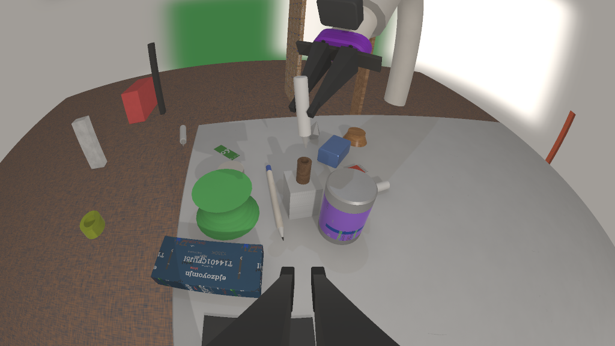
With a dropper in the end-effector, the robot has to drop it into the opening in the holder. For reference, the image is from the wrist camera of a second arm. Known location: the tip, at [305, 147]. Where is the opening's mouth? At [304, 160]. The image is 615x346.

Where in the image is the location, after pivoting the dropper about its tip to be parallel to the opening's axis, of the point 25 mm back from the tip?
[307, 127]
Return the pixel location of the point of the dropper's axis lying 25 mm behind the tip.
[304, 126]
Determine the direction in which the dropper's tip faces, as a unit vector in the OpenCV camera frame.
[0.07, 0.81, 0.58]
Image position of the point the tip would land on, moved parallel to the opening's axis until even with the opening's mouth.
[304, 160]
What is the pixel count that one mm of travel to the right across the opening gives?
0.9
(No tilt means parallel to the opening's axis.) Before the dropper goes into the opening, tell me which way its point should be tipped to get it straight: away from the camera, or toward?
Away
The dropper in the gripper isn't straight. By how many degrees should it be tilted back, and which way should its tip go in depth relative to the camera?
4°, tip away from the camera
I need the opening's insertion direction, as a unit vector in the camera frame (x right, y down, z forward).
[-0.07, 0.76, 0.64]
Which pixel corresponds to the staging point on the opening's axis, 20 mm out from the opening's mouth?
[306, 146]
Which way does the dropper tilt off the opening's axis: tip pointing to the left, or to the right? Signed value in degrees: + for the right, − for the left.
+9
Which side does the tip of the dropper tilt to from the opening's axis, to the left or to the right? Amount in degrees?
9 degrees right
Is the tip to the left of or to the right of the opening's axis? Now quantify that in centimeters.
0.02 cm left
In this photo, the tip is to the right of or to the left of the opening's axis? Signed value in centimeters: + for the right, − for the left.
-0.02
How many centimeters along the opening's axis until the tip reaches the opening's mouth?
1.68 cm
